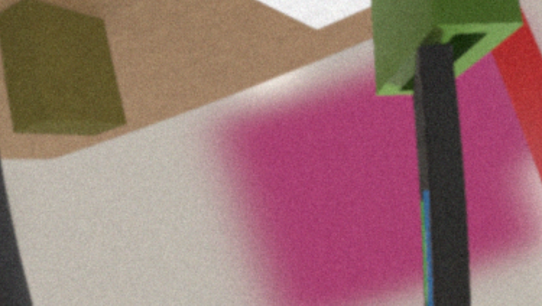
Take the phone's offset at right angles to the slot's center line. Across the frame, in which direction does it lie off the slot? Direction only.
left
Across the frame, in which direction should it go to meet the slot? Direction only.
right
